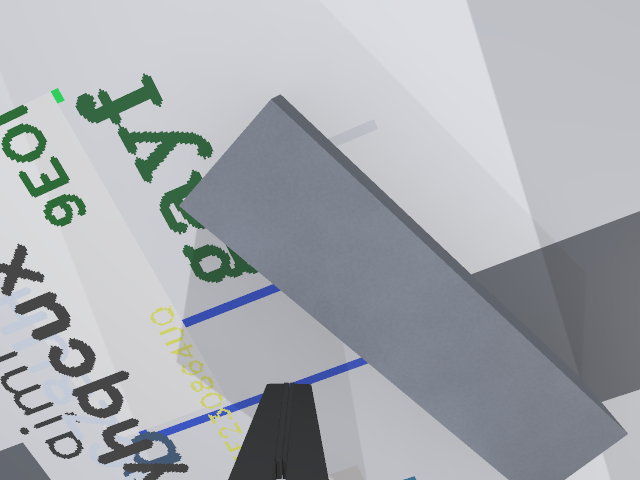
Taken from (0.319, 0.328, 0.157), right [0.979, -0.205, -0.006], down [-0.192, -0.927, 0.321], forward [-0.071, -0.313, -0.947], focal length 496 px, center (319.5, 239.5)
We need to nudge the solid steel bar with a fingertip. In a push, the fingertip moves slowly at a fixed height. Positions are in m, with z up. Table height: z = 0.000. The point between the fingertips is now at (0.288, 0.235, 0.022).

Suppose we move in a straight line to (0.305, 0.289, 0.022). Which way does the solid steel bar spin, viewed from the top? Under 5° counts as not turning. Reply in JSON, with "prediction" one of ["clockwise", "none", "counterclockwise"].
{"prediction": "clockwise"}

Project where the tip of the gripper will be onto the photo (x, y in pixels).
(305, 223)

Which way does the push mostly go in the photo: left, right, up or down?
up
